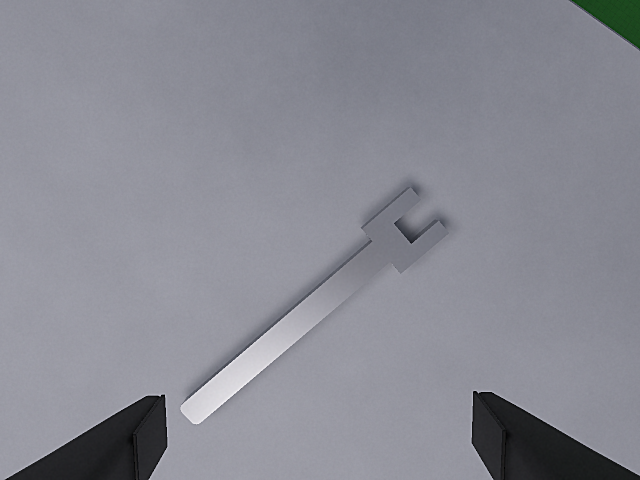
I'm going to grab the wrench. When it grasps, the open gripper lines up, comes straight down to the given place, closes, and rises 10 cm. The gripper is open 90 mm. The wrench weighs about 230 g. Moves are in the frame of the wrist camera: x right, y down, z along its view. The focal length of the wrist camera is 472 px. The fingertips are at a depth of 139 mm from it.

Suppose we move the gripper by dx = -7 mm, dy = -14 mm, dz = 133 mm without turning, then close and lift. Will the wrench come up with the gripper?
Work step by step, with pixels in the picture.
Open fingertips: [230, 307] and [386, 305]
Their height above the table: 6 mm
Way in: clear.
The fingers overlap it by 3 mm from their tips.
Width at the pads: 36 mm
Once gripped, the pads press on it head-on.
Weight: about 230 g
Center of mass: [316, 304], 1 mm horizontally from the middle of where it's gripped
The pads can hold that.
Answer: Yes
